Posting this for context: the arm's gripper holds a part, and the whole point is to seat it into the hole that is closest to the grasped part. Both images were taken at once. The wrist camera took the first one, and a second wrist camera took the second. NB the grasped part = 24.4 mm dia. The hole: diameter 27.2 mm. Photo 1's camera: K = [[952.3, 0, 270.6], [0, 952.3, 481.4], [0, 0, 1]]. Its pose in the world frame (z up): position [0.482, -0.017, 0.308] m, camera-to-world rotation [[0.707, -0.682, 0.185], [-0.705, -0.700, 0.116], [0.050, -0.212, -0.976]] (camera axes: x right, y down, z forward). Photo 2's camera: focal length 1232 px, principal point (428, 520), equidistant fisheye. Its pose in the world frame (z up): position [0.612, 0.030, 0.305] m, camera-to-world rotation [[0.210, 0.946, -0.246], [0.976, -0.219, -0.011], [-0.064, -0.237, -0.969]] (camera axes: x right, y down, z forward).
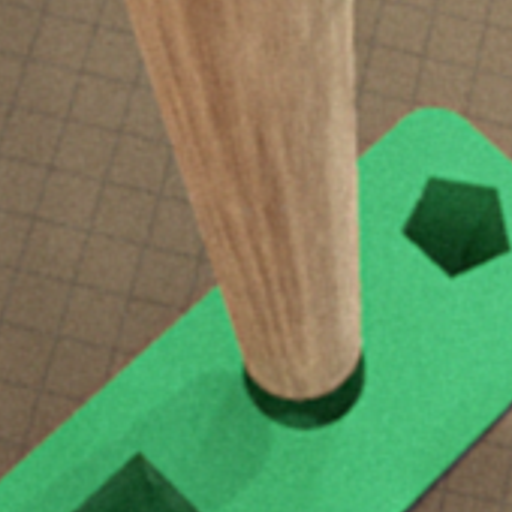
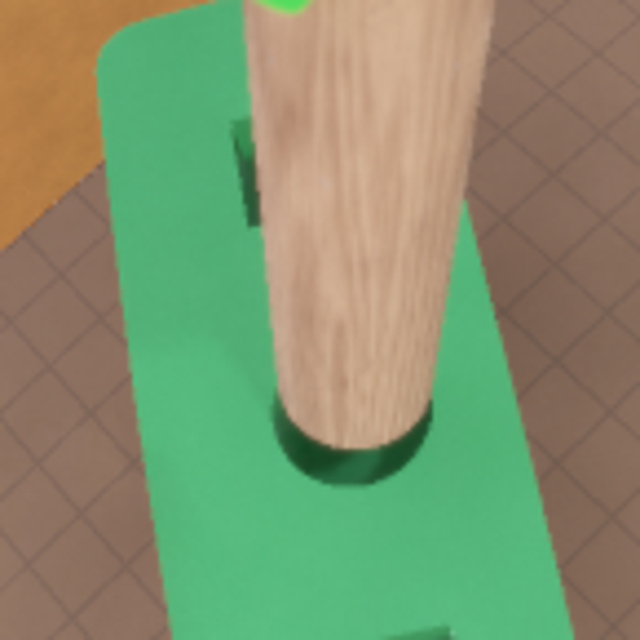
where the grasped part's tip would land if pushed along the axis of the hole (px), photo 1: (295, 363)
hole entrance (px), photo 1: (304, 369)
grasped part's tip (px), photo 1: (300, 342)
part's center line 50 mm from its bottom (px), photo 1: (277, 209)
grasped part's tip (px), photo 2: (355, 377)
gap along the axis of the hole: 12.9 mm
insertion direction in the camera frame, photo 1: [-0.05, 0.21, 0.98]

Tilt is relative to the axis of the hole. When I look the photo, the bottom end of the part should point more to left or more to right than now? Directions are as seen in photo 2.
right
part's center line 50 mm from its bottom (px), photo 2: (361, 197)
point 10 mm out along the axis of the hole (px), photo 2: (344, 388)
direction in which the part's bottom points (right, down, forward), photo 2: [-0.07, 0.33, 0.94]

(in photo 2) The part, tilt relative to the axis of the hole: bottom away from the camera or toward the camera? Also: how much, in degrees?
toward, 3°

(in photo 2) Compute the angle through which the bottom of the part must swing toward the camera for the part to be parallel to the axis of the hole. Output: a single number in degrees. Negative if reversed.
-3
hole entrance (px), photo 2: (351, 408)
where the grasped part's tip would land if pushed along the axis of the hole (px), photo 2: (364, 403)

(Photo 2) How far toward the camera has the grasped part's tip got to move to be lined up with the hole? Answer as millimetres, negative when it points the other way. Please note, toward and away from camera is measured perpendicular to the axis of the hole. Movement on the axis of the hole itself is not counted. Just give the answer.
0.0
